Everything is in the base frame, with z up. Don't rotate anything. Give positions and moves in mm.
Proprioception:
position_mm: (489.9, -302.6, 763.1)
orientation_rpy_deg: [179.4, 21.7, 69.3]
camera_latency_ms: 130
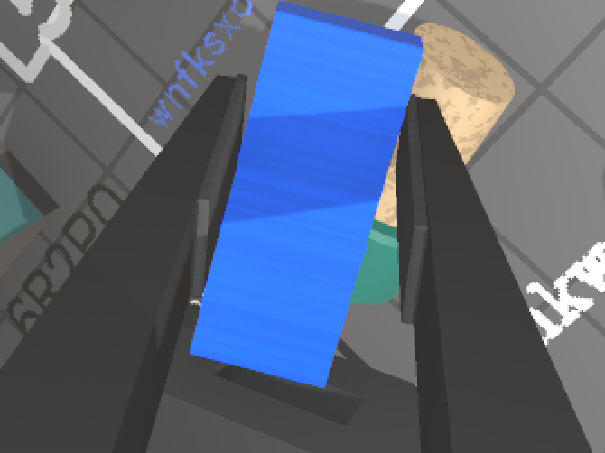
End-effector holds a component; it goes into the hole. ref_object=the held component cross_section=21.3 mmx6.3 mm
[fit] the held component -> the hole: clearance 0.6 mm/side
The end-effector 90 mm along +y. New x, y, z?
(489.9, -212.6, 763.1)
